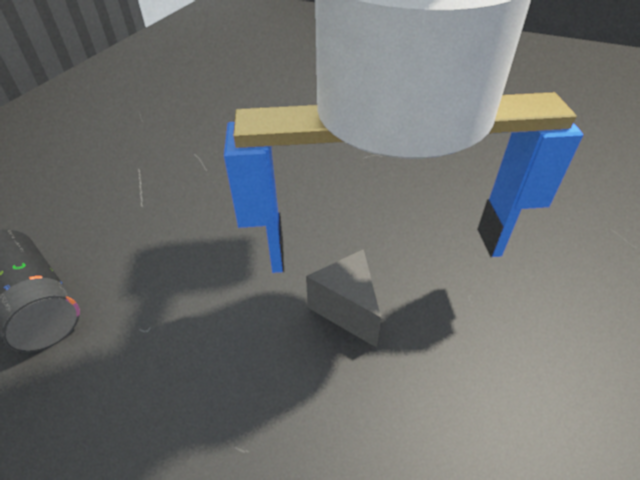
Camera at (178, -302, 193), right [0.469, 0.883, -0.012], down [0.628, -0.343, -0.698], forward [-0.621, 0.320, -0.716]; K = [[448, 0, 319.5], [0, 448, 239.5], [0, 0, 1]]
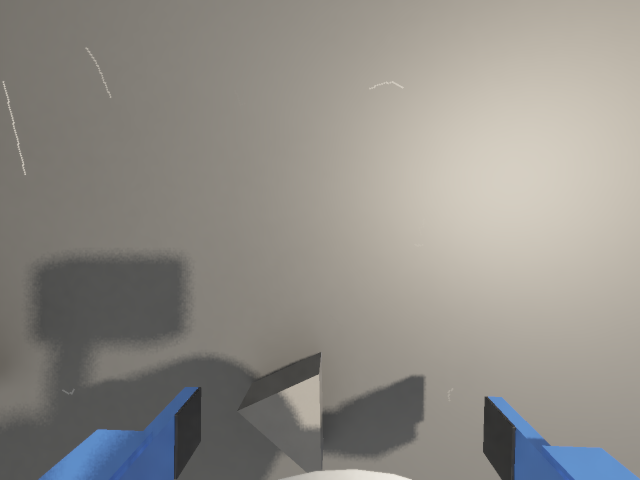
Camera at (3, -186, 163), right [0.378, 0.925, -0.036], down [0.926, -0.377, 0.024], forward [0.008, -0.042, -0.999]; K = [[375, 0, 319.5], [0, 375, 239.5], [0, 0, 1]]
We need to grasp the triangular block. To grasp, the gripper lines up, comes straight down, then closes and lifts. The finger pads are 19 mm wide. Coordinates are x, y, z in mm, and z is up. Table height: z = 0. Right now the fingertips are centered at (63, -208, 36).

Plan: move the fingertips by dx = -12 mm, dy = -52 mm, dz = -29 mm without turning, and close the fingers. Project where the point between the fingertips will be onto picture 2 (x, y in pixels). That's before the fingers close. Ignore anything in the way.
(215, 402)

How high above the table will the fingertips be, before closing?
7 mm

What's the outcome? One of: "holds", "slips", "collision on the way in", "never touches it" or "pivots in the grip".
holds
